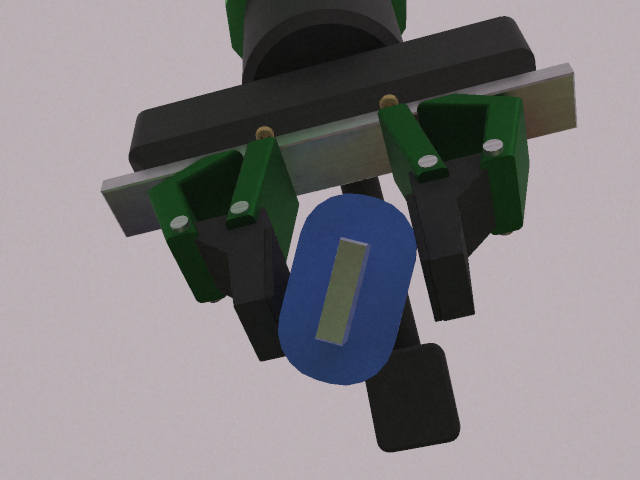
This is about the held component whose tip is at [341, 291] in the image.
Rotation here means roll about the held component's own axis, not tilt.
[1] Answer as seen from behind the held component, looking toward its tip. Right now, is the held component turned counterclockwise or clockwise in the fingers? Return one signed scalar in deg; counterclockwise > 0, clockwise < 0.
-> 27
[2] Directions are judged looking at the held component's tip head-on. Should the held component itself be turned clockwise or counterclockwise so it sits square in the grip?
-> counterclockwise
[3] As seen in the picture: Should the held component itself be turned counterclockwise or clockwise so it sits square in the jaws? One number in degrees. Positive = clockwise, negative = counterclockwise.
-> -27
